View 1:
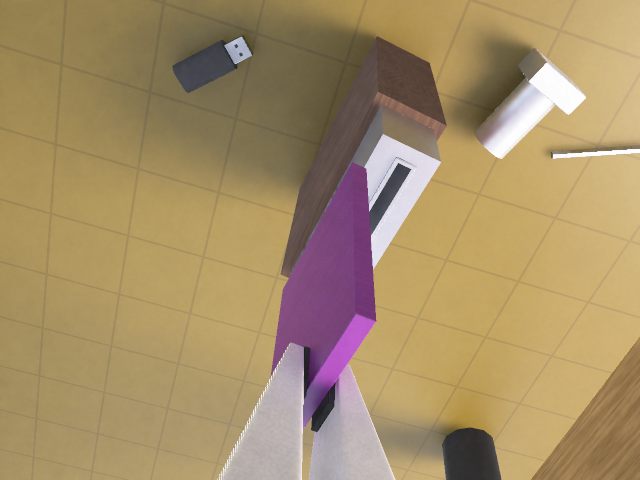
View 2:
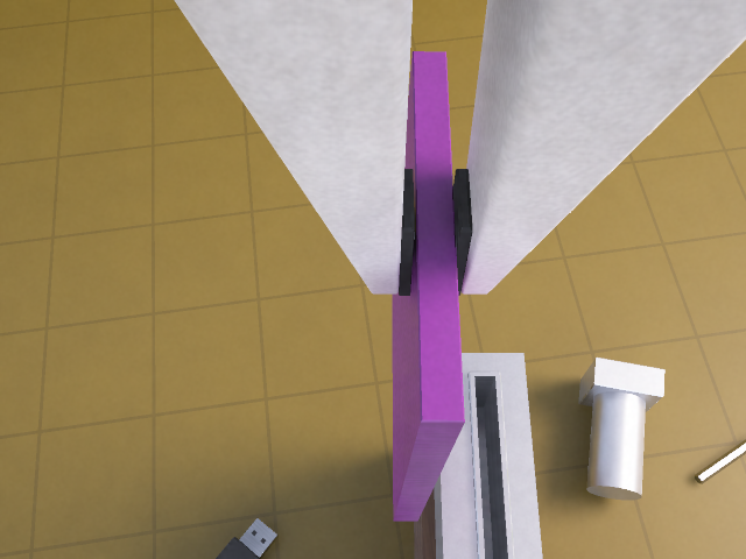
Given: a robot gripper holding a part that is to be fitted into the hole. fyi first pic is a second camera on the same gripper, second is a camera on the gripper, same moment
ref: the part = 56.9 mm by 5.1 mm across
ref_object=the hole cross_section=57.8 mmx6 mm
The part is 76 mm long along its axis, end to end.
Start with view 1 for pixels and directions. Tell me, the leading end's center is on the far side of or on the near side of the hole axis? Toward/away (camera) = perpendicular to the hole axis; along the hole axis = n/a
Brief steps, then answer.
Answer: View 1: leading end at [321, 232], hole at [371, 222]
View 2: leading end at [403, 391], hole at [491, 476]
Let g be the gap along the axis, d the offset away from view 1's camera, and s the offset to the right in view 1
s ≈ -18.3 mm
In view 1 it looks 3.6 mm out along the axis: 0.5 g + 0.87 d + 0.06 s = 3.6
In view 2 it looks 5.8 mm out along the axis: 0.24 g - 0.54 d + 0.81 s = 5.8
Solving: g = 42.8 mm, d = -19.2 mm
=> Near side

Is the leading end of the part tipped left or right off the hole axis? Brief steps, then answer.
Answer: Leading end at [321, 232]
50 mm back along its center line: [316, 328]
If it were straight, that would be at [309, 325]
The difference has a component of 7.2 px right
At about 3.61 px/mm, that's 7.2 / 3.61 = 2.0 mm
Its tail end leans asin(2.0 / 50) = 2° that way, so its leading end points left
=> Left

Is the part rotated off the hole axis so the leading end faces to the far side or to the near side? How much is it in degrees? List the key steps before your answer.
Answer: Leading end at [321, 232]
50 mm back along its center line: [316, 328]
If it were straight, that would be at [309, 325]
The difference has a component of 2.5 px to the far side
At about 2.81 px/mm, that's 2.5 / 2.81 = 0.9 mm
Its tail end leans asin(0.9 / 50) = 1° that way, so its leading end points to the near side
=> 1° to the near side
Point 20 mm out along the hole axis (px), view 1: [370, 247]
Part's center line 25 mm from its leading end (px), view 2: [410, 351]
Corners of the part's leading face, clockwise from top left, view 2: [392, 279], [413, 279], [417, 521], [393, 521]
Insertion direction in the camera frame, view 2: [0.01, 0.45, 0.89]
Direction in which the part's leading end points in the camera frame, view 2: [-0.03, 0.45, 0.89]
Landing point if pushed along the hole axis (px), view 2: [402, 438]
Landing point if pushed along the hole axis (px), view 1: [329, 178]

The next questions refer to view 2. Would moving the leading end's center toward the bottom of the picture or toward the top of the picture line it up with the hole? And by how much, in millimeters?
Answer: 10.5 mm down

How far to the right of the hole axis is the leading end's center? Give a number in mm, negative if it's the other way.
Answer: -24.3
